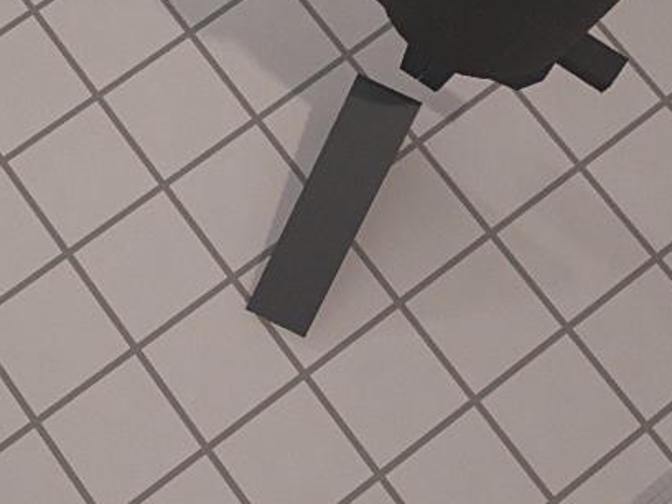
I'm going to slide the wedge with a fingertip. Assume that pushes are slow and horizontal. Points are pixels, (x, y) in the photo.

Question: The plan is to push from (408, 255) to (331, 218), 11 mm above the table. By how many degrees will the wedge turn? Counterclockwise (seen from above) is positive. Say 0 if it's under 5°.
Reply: -26
